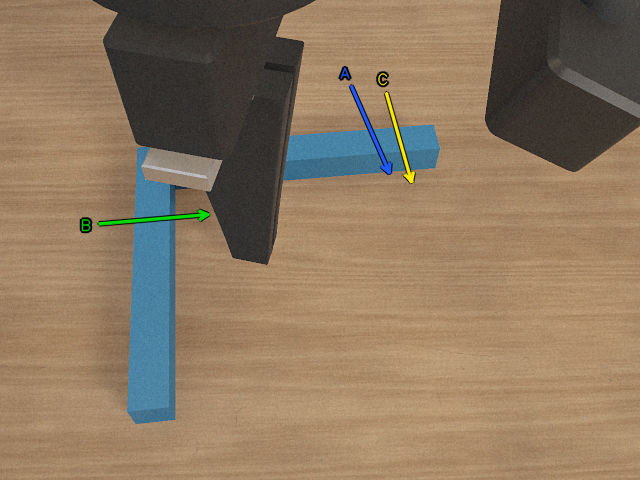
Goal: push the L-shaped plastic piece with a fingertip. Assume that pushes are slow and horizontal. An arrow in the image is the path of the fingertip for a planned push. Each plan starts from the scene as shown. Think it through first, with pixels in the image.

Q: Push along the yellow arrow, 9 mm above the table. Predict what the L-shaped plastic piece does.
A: Center of mass: (233, 210)
Path: (386, 93) to (411, 181)
Looking along the push, its line passes 77 mm left of the center of mass.
Pushing on the left turns it clockwise.
Answer: It slides, and turns clockwise by about 20° (seen from above).

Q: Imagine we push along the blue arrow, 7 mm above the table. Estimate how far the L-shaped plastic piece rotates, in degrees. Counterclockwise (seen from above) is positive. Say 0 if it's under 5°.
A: Center of mass: (233, 210)
Path: (351, 86) to (389, 172)
Looking along the push, its line passes 70 mm left of the center of mass.
Pushing on the left turns it clockwise.
Answer: -16
